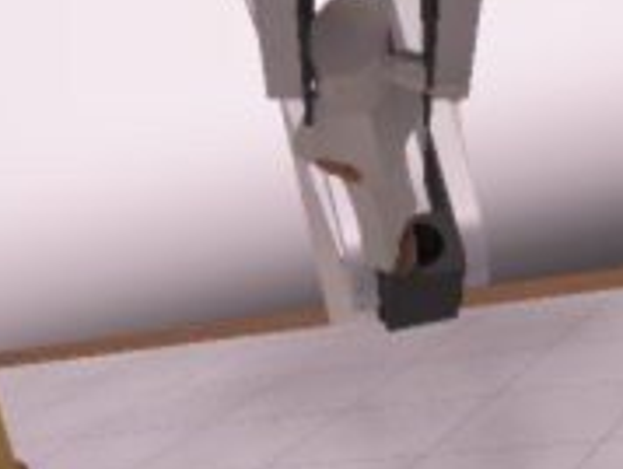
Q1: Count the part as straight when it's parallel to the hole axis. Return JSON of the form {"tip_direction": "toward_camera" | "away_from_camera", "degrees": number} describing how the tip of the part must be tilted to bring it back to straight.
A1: {"tip_direction": "toward_camera", "degrees": 2.7}

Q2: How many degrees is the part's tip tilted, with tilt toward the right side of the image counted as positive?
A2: 4.9°

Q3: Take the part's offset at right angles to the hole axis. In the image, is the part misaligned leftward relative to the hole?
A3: Yes

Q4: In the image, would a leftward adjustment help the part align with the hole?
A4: No

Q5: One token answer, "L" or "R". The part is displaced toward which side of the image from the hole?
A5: L

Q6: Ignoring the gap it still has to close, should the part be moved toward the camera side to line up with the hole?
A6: No

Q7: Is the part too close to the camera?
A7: Yes.

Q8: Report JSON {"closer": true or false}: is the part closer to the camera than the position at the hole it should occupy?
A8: {"closer": true}

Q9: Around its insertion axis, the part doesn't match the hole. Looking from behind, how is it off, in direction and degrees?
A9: Clockwise by 34.3°

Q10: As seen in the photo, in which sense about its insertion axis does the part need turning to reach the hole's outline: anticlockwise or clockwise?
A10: anticlockwise

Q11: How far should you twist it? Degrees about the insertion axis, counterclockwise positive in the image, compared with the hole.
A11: +34.3
